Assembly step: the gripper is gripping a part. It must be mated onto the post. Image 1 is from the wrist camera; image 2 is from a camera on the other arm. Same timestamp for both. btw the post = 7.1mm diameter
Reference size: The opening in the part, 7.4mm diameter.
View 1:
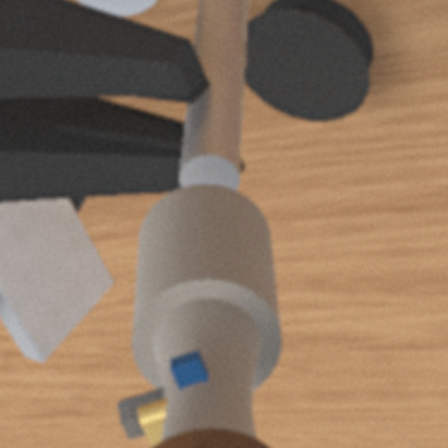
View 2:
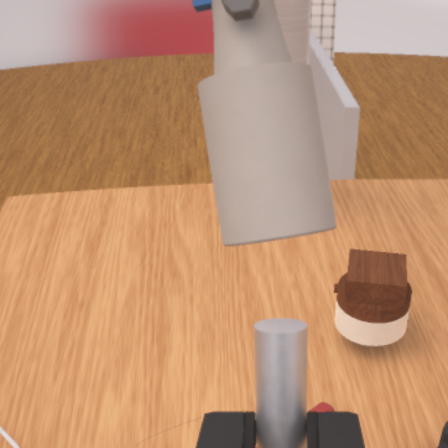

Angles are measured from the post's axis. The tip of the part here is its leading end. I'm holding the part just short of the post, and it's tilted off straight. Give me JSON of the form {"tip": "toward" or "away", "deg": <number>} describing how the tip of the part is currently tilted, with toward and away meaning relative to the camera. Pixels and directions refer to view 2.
{"tip": "toward", "deg": 6.9}
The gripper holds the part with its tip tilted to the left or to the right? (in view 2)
The tip is tilted to the right.
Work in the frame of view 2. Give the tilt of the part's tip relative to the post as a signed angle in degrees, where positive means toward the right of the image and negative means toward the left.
+8.7°
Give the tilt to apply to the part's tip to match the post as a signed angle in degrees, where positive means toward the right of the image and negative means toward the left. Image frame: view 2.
-8.7°
